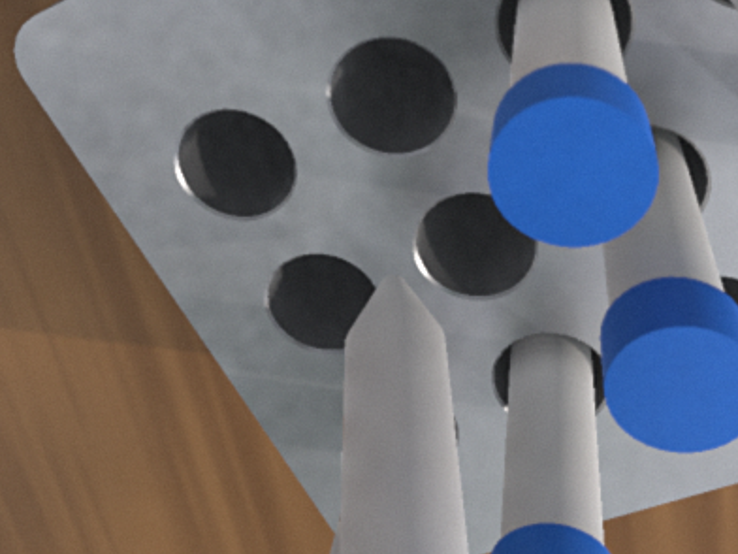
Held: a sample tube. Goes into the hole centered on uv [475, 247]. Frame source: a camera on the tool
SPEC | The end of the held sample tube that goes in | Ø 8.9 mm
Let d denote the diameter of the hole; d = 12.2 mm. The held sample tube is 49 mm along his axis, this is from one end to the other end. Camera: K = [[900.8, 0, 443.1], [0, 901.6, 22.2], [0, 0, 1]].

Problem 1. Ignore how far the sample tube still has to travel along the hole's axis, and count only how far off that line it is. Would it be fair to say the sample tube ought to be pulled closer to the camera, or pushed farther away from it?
pulled

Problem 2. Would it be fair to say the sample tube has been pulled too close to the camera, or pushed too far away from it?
pushed

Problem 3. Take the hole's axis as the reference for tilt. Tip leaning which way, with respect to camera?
Toward the camera.

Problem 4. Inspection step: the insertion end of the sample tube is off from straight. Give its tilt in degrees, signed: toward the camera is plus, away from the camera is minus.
3°

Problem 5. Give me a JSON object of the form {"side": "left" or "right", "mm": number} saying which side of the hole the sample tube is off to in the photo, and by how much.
{"side": "left", "mm": 7}

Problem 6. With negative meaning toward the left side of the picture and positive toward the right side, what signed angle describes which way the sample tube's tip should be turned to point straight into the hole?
+11°

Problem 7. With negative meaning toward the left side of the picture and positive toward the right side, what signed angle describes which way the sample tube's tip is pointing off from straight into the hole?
-11°

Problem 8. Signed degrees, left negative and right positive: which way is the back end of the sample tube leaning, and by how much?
+11°
